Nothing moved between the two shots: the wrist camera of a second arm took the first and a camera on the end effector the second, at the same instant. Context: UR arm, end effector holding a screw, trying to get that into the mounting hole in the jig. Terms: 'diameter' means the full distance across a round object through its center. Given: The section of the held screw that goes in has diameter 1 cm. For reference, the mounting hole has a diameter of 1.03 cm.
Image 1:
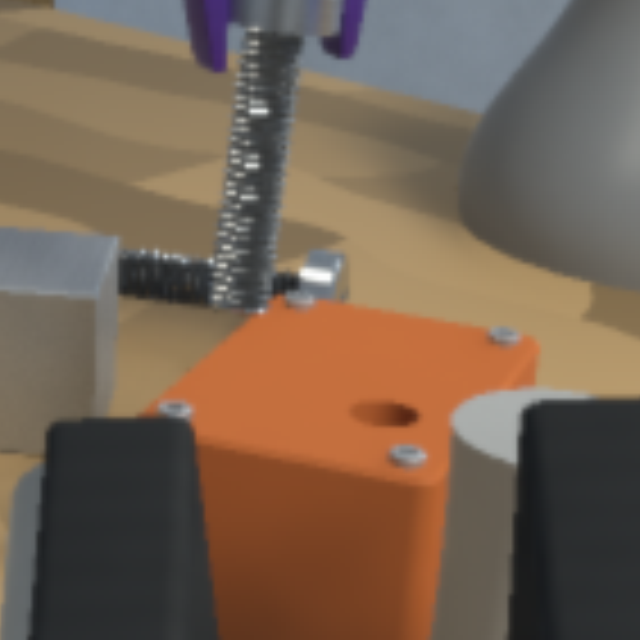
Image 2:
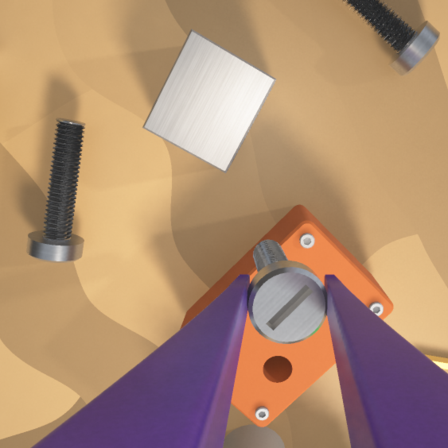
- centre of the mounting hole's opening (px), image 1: [384, 414]
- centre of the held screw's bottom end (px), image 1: [238, 305]
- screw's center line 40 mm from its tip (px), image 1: [272, 42]
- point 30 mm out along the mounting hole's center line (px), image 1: [404, 206]
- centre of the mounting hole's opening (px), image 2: [277, 369]
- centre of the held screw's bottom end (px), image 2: [267, 253]
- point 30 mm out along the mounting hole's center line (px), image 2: [281, 418]
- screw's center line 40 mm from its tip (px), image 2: [283, 293]
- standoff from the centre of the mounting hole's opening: 2.3 mm
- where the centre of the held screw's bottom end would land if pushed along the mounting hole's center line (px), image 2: [267, 251]
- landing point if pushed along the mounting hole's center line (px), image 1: [237, 319]
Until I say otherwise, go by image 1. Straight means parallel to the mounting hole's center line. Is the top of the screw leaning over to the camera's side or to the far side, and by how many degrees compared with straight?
To the far side, 2.5 degrees.
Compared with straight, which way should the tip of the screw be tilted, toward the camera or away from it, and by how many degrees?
Away from the camera, 2.5°
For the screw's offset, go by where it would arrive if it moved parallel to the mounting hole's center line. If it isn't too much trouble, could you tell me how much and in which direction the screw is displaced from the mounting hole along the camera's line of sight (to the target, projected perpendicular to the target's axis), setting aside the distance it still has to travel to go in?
35.8 mm away from the camera
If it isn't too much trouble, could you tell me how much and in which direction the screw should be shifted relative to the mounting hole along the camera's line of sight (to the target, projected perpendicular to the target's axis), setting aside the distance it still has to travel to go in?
35.8 mm toward the camera
